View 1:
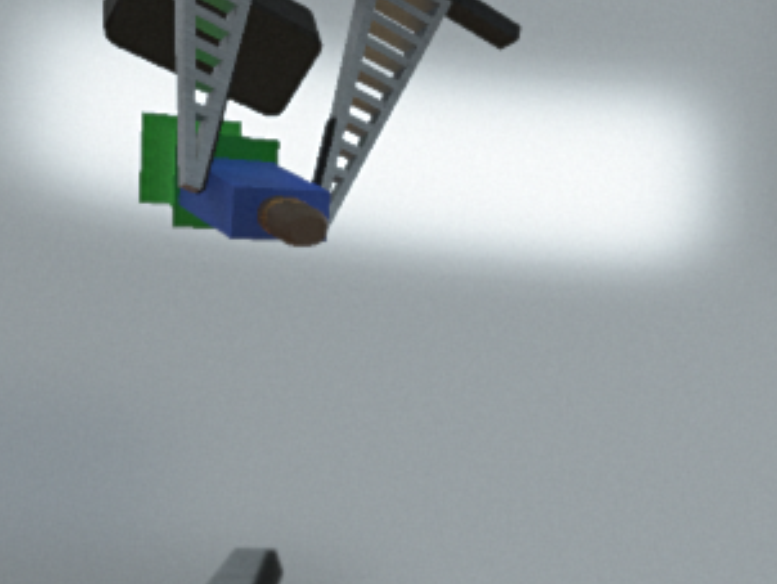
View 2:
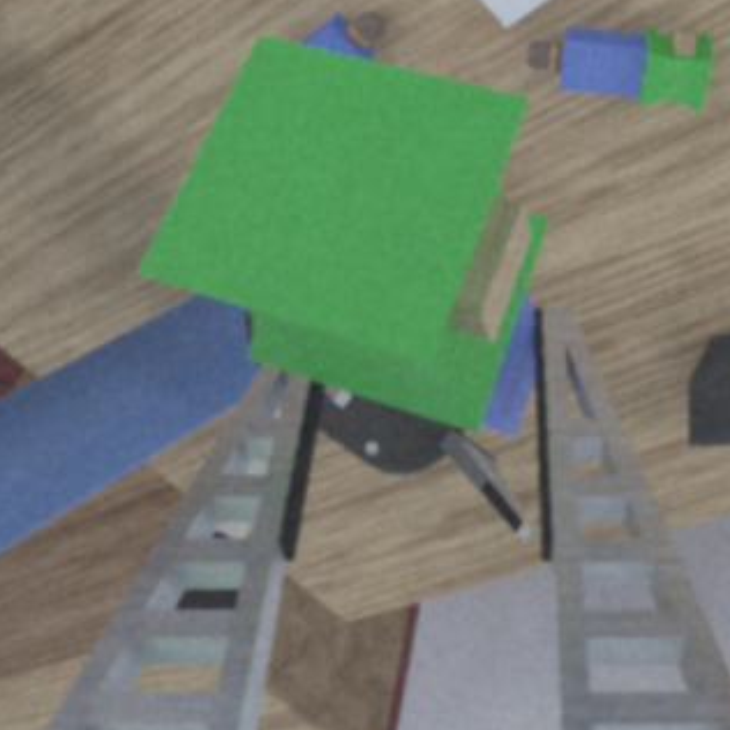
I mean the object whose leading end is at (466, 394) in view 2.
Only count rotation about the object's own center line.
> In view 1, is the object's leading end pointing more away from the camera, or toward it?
toward
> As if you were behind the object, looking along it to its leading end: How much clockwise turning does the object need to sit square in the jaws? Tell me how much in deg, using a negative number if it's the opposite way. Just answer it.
-19
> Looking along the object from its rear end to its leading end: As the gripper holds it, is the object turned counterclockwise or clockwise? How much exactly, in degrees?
19° clockwise
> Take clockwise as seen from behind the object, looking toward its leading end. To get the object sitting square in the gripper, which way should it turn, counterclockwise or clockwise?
counterclockwise
